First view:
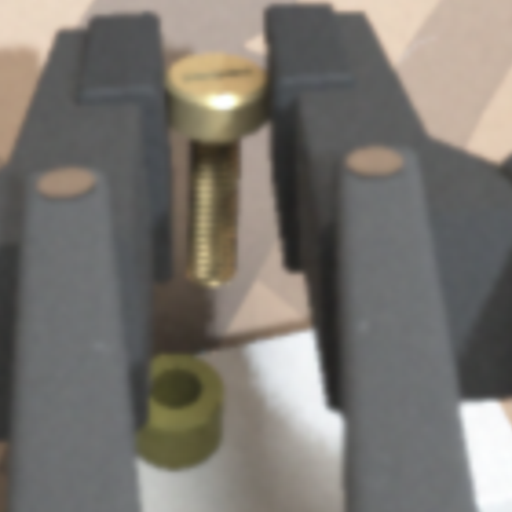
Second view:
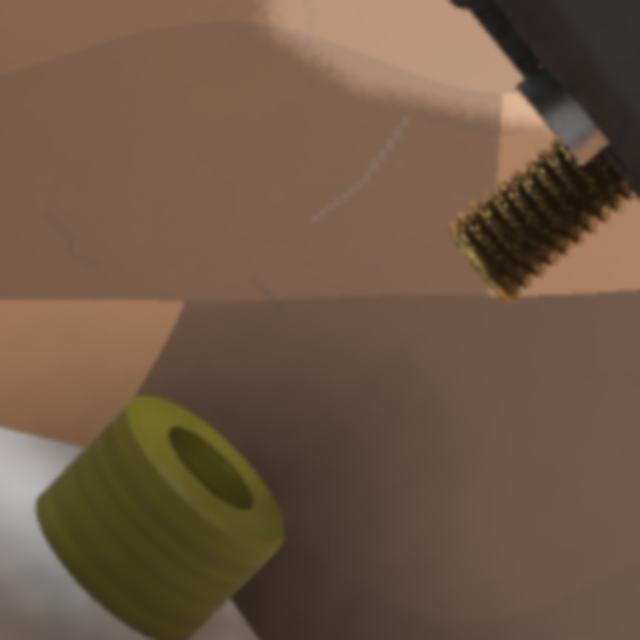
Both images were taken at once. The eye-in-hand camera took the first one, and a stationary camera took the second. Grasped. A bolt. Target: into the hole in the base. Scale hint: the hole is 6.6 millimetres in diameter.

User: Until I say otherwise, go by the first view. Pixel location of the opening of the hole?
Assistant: (176,388)

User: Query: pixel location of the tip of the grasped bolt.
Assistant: (211,272)

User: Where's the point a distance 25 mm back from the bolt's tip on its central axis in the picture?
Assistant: (217,82)

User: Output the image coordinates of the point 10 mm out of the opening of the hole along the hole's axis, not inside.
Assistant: (176,333)

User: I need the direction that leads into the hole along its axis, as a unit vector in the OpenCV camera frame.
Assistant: [-0.07, 0.79, 0.61]

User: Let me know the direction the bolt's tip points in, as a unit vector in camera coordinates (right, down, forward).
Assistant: [-0.06, 0.88, 0.48]

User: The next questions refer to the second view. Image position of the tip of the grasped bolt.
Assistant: (478,264)

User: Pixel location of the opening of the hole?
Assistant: (211,468)

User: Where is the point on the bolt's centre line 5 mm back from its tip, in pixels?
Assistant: (546,208)

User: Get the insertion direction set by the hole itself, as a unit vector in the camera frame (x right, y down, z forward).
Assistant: [-0.69, 0.71, 0.17]

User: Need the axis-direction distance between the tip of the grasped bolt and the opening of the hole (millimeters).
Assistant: 20.5 mm

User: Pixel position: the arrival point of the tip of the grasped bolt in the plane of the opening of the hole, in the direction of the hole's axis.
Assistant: (234,513)

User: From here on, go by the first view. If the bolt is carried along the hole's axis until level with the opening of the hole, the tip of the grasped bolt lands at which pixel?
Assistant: (208,389)

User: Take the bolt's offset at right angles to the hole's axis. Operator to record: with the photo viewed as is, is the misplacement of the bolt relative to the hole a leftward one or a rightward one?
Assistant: Rightward

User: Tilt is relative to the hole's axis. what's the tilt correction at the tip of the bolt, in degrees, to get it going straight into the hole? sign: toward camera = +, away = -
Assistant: -9°

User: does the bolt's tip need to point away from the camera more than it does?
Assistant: yes
